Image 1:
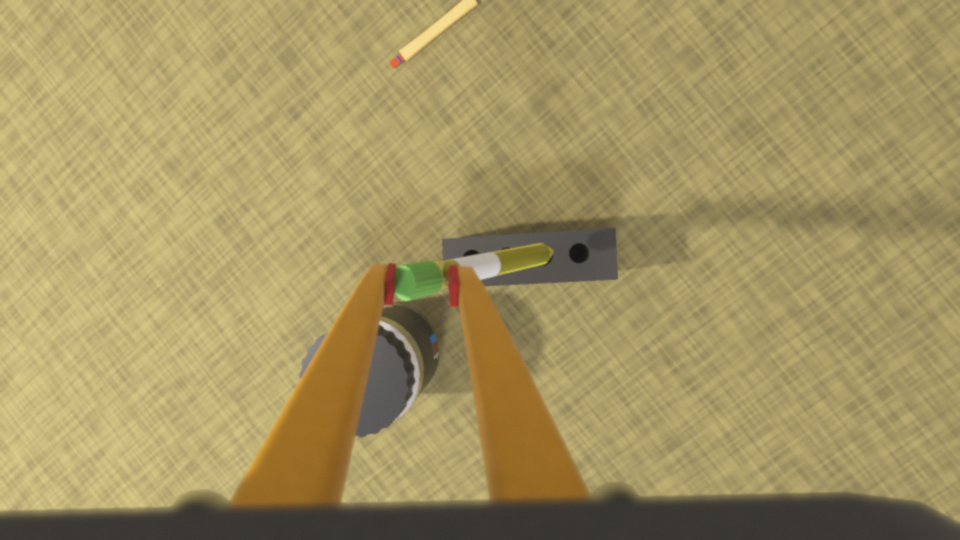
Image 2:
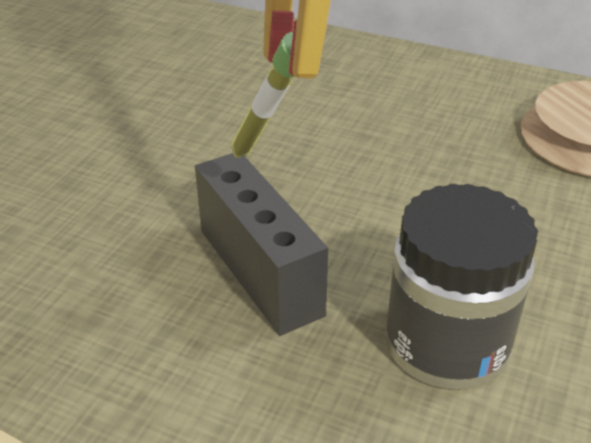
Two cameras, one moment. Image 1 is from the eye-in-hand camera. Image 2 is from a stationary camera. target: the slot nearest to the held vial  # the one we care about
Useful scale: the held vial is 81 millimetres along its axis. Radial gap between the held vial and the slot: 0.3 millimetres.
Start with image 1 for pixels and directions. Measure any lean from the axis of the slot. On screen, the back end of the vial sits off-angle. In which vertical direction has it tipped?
Down
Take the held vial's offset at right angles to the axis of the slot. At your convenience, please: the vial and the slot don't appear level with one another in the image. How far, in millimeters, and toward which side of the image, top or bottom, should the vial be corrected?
Toward the bottom, 2 mm
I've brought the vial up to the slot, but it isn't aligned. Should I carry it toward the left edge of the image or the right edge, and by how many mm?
The left edge, 4 mm
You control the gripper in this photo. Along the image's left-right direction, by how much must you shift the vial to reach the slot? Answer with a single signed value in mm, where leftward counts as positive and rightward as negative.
+4 mm
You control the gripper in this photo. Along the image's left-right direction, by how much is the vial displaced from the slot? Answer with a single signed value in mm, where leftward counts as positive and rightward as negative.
-4 mm
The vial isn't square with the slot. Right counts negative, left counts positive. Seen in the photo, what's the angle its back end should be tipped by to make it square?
-31.9°
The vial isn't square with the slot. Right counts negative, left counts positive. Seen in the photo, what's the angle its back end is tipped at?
31.9°
